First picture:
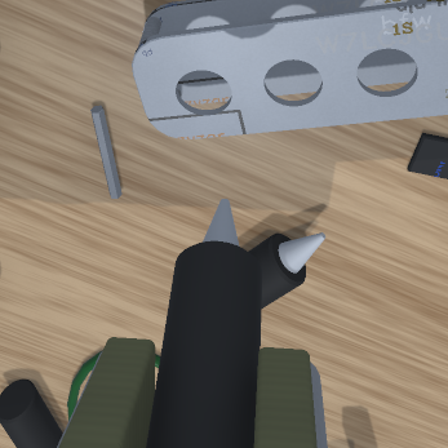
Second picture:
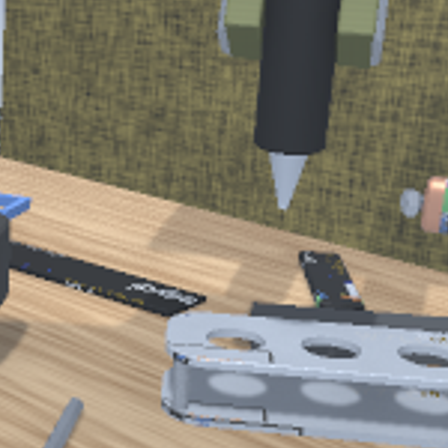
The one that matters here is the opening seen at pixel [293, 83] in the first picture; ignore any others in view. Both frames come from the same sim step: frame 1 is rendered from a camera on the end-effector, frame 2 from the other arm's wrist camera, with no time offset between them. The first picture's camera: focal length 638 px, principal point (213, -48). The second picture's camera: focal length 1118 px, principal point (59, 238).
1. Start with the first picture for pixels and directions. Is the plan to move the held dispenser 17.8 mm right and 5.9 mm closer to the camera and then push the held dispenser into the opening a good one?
Not yet. Tilt the held dispenser's tail end 3° closer to the camera, pivoting on its tip. Then make that move, and push it straight in.
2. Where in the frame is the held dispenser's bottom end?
(224, 201)
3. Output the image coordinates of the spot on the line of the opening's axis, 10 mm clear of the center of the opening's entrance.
(293, 105)
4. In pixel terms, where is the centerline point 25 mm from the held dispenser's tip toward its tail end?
(216, 295)
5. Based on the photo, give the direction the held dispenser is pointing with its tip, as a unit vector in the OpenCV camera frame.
[0.09, -0.49, 0.87]
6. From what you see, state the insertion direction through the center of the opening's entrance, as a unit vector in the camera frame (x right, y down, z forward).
[0.09, -0.44, 0.89]
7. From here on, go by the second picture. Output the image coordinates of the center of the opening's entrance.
(331, 347)
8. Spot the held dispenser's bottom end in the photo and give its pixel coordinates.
(283, 208)
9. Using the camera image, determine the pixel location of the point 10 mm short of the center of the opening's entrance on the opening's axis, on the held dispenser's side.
(335, 315)
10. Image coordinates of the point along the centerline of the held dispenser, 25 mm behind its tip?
(291, 123)
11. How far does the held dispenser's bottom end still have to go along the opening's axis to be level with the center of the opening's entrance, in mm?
41.8 mm
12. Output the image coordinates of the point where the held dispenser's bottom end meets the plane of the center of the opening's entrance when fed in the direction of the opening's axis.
(268, 344)
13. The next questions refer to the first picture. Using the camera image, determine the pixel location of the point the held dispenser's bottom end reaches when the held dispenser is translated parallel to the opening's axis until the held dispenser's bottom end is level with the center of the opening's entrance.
(235, 95)
